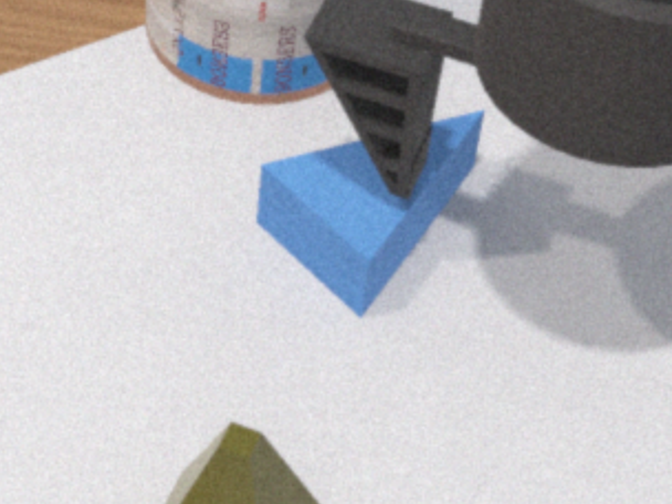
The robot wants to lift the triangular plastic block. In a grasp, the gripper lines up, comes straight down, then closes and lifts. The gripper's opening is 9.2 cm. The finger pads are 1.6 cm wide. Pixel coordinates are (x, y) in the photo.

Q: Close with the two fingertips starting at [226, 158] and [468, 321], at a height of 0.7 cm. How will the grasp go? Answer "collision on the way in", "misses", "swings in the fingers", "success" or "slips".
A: success
